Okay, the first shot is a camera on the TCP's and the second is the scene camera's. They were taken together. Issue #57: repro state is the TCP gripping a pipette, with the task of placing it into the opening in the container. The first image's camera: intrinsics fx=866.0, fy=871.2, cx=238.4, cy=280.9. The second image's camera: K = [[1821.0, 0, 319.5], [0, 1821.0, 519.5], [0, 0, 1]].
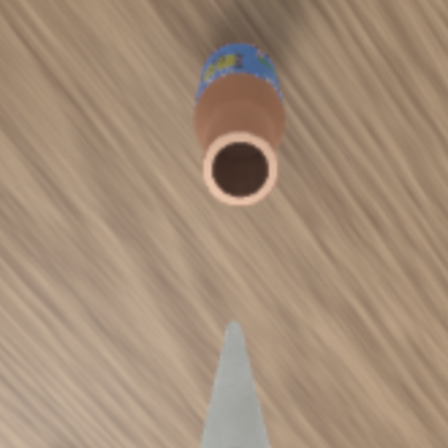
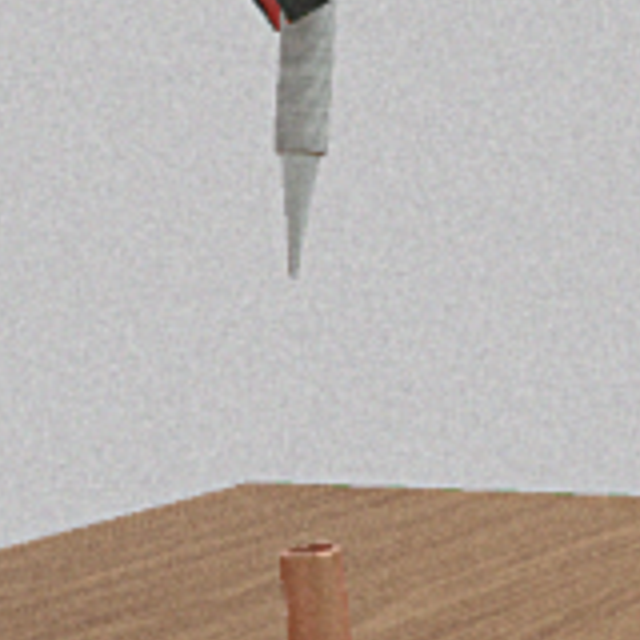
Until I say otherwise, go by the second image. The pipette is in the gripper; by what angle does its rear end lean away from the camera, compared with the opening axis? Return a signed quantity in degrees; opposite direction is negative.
2

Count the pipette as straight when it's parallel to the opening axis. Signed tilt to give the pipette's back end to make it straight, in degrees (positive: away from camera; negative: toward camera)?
-2°

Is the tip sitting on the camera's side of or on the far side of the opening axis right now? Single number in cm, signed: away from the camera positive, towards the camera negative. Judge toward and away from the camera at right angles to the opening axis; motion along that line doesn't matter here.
-0.08

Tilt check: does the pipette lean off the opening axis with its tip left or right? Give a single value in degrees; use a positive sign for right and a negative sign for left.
-10

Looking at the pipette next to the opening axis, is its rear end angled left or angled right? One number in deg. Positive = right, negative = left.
10
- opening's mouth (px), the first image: [240, 170]
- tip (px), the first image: [233, 327]
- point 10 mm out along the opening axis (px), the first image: [240, 182]
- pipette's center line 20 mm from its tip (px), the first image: [234, 415]
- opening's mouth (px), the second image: [310, 549]
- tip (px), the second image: [293, 279]
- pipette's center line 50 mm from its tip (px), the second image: [304, 90]
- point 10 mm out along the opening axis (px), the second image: [306, 513]
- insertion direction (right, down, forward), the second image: [0.11, 0.98, 0.17]
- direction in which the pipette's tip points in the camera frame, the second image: [-0.06, 0.99, 0.14]
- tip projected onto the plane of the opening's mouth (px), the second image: [322, 548]
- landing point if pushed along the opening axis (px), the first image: [234, 183]

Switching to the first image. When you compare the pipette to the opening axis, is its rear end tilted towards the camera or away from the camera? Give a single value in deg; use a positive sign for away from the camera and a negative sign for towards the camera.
10

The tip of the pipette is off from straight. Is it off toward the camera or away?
toward
